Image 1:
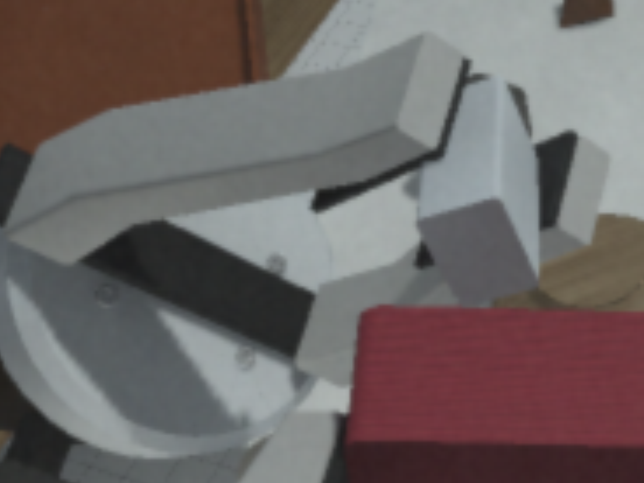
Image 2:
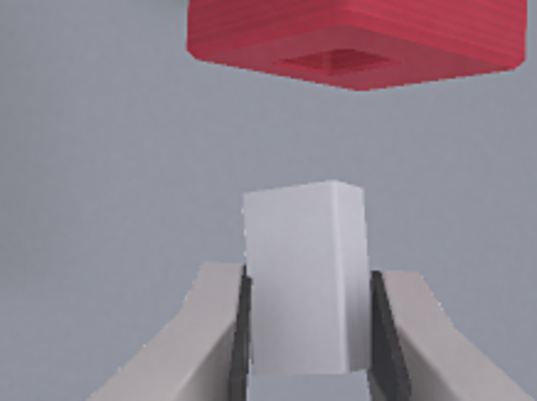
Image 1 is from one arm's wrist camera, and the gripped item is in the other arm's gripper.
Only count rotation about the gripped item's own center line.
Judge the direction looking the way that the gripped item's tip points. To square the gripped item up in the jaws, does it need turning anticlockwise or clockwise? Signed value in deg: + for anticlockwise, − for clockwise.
-29

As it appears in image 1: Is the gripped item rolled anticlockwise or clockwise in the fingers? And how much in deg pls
Clockwise, 29 deg

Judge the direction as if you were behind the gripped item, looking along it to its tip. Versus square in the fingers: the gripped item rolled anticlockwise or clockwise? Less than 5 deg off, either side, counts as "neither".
Anticlockwise

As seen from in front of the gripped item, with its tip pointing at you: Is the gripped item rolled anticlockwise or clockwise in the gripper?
Clockwise
